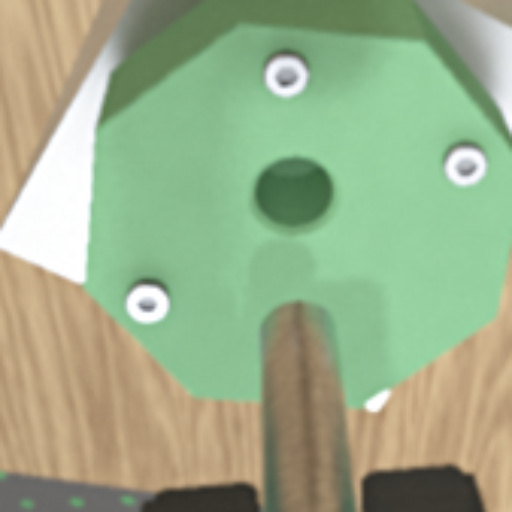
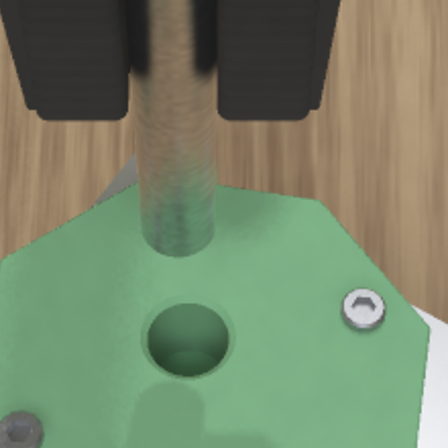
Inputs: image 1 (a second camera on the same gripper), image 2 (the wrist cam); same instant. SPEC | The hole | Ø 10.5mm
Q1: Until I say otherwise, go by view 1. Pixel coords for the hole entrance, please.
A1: (294, 195)
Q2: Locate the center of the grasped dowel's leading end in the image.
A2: (298, 333)
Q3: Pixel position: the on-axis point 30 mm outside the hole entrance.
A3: (304, 336)
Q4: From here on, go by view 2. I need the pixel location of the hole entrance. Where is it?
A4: (188, 336)
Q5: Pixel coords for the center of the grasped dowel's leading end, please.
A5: (178, 224)
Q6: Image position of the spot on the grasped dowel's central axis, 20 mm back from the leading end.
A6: (175, 122)
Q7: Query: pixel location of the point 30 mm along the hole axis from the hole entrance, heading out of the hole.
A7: (183, 212)
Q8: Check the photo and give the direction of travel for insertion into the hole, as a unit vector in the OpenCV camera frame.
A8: [0.00, 0.56, 0.83]
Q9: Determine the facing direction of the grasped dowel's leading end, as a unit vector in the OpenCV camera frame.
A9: [0.00, 0.56, 0.83]
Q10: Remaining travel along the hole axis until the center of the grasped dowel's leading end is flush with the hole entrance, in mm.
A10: 28.5 mm
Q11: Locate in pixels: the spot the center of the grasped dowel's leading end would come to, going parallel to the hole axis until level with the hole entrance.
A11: (183, 341)
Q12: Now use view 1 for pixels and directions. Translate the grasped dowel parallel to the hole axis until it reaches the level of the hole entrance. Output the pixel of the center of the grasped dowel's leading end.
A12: (290, 200)
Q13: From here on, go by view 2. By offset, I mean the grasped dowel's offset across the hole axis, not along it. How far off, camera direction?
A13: 0.7 mm too close to the camera.
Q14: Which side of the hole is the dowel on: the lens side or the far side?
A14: the lens side
